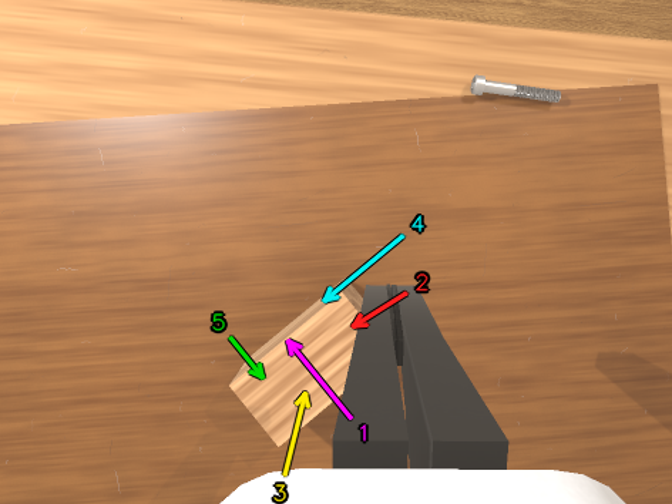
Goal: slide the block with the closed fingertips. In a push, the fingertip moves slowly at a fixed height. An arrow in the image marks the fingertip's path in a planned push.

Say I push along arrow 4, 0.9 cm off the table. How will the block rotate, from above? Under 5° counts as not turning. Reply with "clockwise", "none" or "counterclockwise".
counterclockwise
